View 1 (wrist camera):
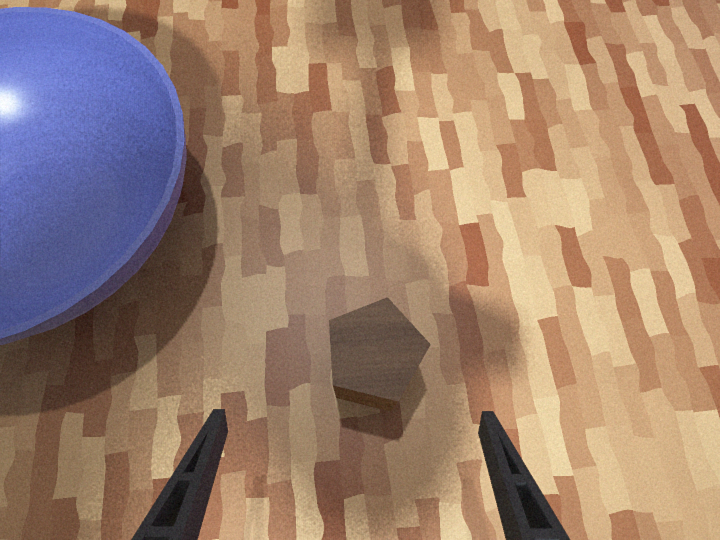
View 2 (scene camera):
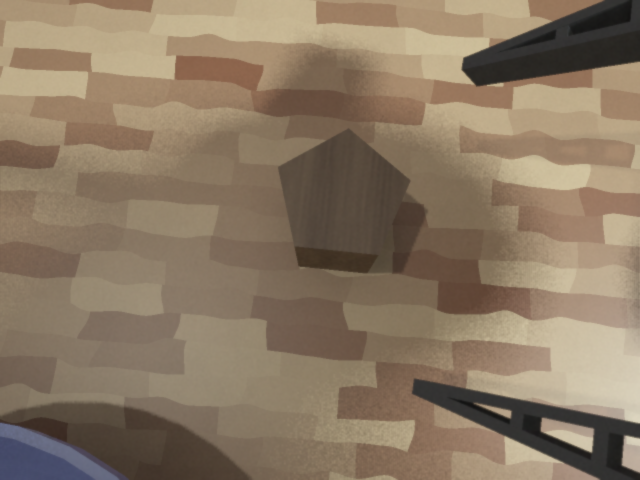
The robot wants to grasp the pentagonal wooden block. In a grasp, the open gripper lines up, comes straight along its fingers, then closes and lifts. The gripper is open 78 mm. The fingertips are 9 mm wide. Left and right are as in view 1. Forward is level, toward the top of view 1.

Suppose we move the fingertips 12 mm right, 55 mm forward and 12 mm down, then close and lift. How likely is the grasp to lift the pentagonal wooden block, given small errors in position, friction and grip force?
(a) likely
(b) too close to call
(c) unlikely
c

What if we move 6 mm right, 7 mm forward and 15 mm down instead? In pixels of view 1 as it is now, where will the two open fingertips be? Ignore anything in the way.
(258, 401) and (486, 403)

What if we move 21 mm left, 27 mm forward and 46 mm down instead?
(209, 360) and (398, 362)

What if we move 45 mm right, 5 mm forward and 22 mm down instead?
(369, 411) and (590, 413)

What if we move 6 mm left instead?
(208, 420) and (461, 422)
